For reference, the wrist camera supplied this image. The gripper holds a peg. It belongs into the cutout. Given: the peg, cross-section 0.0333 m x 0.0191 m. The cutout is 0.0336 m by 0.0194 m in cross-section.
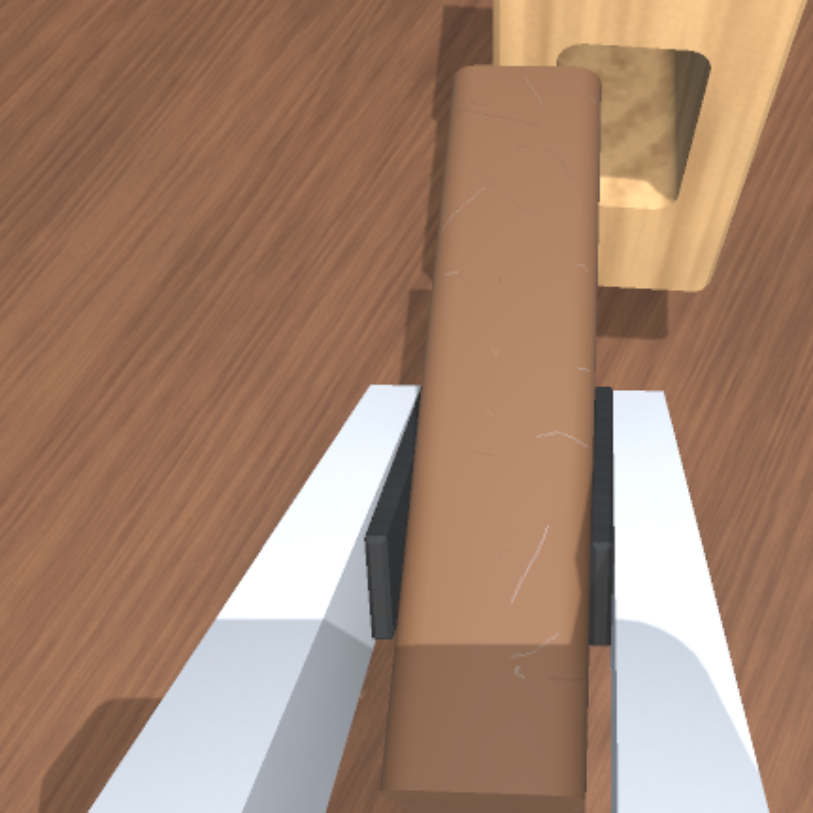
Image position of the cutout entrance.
(622, 134)
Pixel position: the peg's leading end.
(531, 149)
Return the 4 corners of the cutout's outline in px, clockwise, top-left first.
(557, 41), (715, 52), (674, 210), (545, 202)
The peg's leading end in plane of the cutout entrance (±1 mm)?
yes
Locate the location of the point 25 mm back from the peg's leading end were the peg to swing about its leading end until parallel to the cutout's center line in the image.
(522, 304)
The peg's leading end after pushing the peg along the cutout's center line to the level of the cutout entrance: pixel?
(531, 148)
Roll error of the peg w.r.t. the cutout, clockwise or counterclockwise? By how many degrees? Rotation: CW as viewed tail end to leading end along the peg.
4° counterclockwise
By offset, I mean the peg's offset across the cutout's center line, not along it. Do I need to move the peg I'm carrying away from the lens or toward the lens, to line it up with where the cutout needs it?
I need to move it toward the lens.
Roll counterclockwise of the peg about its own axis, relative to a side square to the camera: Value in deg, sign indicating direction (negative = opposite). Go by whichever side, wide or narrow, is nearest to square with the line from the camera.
5
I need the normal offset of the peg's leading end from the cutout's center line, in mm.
12.9
